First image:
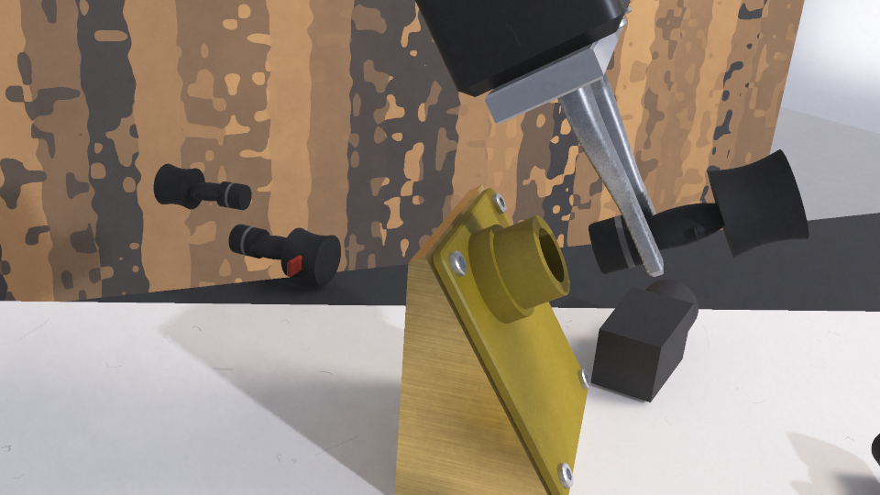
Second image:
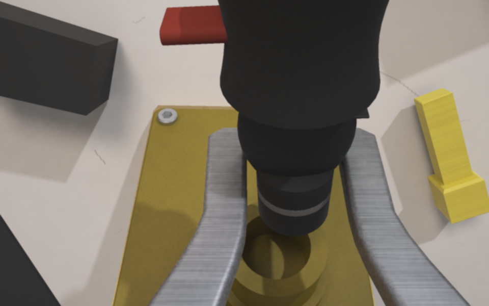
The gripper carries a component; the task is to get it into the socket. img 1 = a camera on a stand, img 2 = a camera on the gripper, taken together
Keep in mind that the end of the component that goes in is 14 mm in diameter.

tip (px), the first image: [596, 249]
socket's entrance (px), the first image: [551, 254]
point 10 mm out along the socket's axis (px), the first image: [585, 242]
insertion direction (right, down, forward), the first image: [-0.86, 0.35, 0.38]
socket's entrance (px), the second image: [275, 244]
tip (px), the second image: [292, 208]
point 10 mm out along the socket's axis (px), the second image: [278, 223]
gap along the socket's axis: 12 mm
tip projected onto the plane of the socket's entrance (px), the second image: [287, 235]
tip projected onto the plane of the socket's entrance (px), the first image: [553, 265]

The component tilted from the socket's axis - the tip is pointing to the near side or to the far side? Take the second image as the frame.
near side

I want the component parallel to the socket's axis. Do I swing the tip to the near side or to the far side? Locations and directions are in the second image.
far side

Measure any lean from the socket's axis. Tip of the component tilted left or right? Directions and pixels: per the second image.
Right

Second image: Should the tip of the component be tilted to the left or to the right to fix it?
The tip should be tilted to the left.

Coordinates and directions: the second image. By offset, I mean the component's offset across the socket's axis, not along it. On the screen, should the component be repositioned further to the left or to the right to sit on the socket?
It should be repositioned further to the left.

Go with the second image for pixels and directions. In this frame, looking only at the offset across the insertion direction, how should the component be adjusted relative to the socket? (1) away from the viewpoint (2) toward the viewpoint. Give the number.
2

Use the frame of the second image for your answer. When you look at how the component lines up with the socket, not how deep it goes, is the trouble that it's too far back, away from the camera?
Yes

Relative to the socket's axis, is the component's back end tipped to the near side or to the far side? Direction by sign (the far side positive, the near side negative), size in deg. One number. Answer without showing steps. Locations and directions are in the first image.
5

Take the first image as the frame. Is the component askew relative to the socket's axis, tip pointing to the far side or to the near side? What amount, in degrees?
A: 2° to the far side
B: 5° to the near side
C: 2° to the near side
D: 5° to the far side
B
